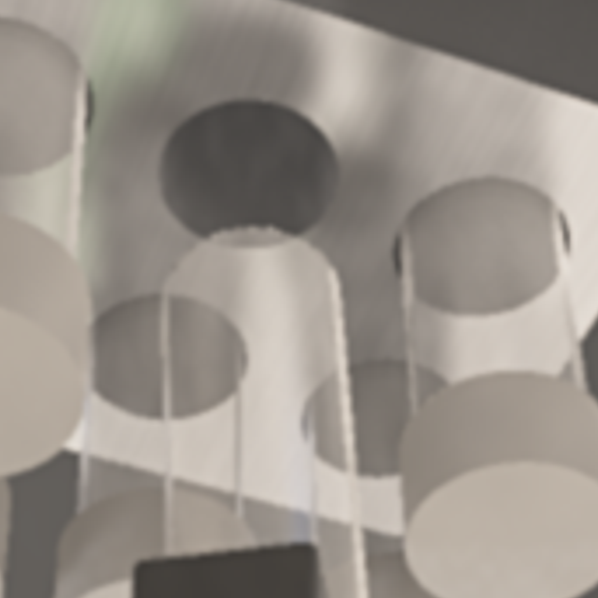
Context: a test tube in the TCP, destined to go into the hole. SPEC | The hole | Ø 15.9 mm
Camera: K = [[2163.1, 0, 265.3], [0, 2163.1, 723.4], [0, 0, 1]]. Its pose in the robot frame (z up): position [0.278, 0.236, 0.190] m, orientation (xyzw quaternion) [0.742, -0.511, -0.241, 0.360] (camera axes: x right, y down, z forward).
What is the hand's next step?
It's lined up and straight, so push it straight in.
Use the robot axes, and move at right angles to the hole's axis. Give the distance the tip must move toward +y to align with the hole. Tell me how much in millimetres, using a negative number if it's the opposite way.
0.1
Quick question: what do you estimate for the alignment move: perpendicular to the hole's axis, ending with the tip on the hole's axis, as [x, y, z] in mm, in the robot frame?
[0.1, 0.1, 0.0]
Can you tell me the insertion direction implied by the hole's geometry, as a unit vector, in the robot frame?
[0.00, 0.00, -1.00]
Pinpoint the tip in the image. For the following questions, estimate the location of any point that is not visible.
[250, 290]
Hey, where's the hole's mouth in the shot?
[248, 176]
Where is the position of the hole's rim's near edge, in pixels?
[247, 99]
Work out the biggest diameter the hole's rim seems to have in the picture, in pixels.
182
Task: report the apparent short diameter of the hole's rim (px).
149
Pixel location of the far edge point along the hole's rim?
[249, 248]
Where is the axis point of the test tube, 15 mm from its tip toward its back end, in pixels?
[257, 418]
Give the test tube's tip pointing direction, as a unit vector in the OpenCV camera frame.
[-0.04, -0.79, 0.61]
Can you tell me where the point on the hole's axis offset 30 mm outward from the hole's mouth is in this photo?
[250, 414]
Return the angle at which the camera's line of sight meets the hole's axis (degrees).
37
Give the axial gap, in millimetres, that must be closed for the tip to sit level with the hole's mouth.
15.0 mm
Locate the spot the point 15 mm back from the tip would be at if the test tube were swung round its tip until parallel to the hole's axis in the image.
[251, 415]
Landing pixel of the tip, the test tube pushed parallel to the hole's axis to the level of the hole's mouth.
[249, 177]
